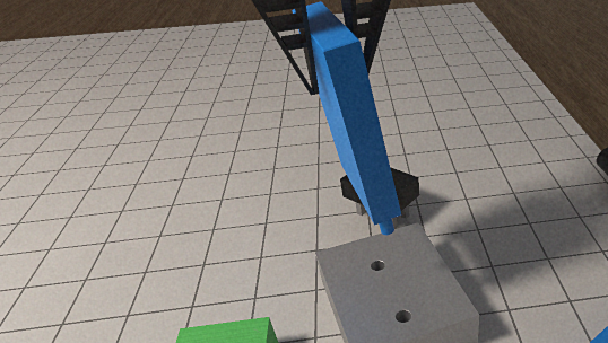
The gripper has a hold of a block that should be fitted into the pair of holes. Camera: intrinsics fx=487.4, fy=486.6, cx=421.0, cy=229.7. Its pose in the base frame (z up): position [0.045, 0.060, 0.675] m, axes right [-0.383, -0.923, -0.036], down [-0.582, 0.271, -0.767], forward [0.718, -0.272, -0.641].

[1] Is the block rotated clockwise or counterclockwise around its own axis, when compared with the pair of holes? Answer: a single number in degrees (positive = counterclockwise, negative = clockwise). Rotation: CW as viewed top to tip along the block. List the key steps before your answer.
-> Across its tip, its midline runs from (369, 211) to (380, 206)
Matched to the pair of holes, that would run from (369, 211) to (380, 206)
So it's rolled about 0°
Answer: 0
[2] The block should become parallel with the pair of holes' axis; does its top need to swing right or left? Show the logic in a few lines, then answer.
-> Tip at (375, 209)
50 mm back along its center line: (345, 105)
If it were straight, that would be at (362, 101)
The difference has a component of 16.6 px left
At about 2.73 px/mm, that's 16.6 / 2.73 = 6.1 mm
Its top leans asin(6.1 / 50) = 7° that way, so its tip points right
Answer: right
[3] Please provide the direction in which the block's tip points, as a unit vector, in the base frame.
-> [-0.01, -0.12, -0.99]
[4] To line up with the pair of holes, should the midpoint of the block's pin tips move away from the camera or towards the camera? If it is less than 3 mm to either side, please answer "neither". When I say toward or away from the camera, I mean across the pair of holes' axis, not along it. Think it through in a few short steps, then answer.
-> Tip at (375, 209), pair of holes at (390, 289)
Gap along the axis ≈ 29.9 mm
Pushed straight in, it lands at (381, 259)
Its miss has a component of 31.0 px away from the camera
Scale that way ≈ 1.53 px/mm
Offset = 31.0 / 1.53 = 20.3 mm
Answer: towards
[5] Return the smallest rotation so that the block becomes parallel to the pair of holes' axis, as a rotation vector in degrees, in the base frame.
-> [7, 0, 0]
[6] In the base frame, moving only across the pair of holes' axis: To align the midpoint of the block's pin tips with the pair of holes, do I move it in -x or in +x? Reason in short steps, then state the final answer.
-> Move right ≈ 2.3 mm, along [-0.25, -0.97, 0.00]
Move away from the camera ≈ -20.2 mm, along [0.97, -0.25, 0.00]
x: 2.3 × -0.25 + -20.2 × 0.97 = -20.2 mm
Answer: -x
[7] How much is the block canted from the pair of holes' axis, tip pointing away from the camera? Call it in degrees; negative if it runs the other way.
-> 1
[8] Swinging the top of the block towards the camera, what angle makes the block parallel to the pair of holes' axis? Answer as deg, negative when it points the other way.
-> -1
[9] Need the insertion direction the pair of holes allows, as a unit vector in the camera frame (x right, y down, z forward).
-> [0.04, 0.77, 0.64]
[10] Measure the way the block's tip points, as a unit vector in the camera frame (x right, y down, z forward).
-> [0.15, 0.73, 0.66]
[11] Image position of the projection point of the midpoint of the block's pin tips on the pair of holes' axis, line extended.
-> (384, 238)
